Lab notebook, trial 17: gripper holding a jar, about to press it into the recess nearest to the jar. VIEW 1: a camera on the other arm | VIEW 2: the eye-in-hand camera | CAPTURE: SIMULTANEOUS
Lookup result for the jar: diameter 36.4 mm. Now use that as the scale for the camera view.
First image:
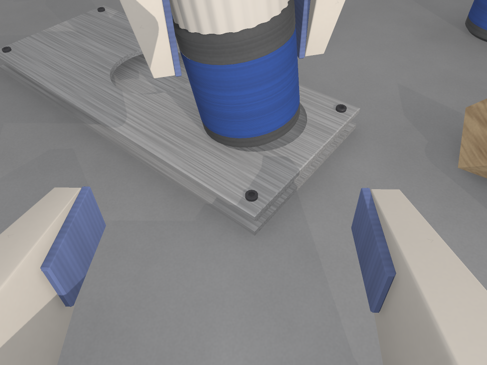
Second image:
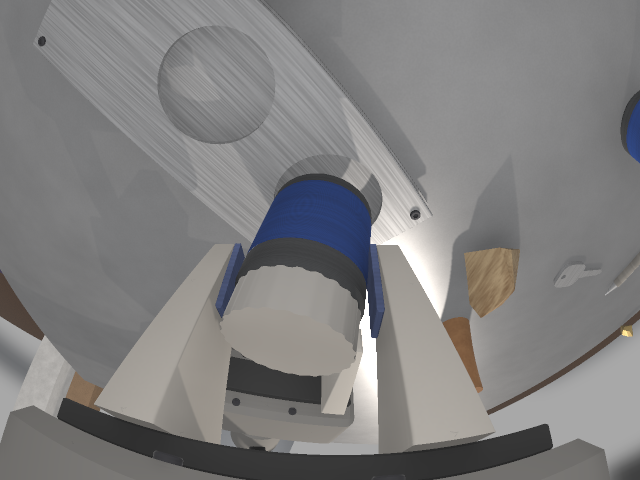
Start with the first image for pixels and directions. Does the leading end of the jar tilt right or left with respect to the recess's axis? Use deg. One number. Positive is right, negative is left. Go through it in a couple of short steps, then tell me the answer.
Leading end at x=251, y=117
30 mm back along its center line: x=238, y=43
If it were straight, that would be at x=250, y=41
The difference has a component of 12.5 px left
At about 3.17 px/mm, that's 12.5 / 3.17 = 3.9 mm
Its tail end leans asin(3.9 / 30) = 7° that way, so its leading end points right
Answer: 7
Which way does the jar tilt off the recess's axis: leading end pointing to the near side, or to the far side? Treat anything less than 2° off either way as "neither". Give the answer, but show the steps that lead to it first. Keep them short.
If it were straight, the jar would be seen about 52° from end-on
It's seen about 51° from end-on
Its tail end leans 52 - 51 = 1° to the near side, so its leading end points to the far side
Answer: neither
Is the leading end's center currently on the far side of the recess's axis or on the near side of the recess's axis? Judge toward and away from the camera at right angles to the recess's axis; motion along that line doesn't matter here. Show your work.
The first image: leading end at x=251, y=117, recess at x=254, y=116
The second image: leading end at x=322, y=213, recess at x=328, y=203
Let g be the gap along the axis, d the offset away from the first image's camera, and s the offset to the right in the first image
s ≈ -1.3 mm
In the first image it looks -0.3 mm out along the axis: 0.79 g + 0.61 d = -0.3
In the second image it looks 3.9 mm out along the axis: 0.58 g - 0.8 d + 0.17 s = 3.9
Solving: g = 2.3 mm, d = -3.5 mm
Answer: near side
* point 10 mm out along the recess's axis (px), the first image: x=254, y=94
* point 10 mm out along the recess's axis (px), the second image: x=327, y=220
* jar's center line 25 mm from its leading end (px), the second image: x=308, y=262
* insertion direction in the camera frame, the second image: [0.04, -0.67, 0.74]
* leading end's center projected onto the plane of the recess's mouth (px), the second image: x=322, y=210
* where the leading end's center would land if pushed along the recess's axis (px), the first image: x=251, y=122
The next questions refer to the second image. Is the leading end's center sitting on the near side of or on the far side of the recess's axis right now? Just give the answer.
far side
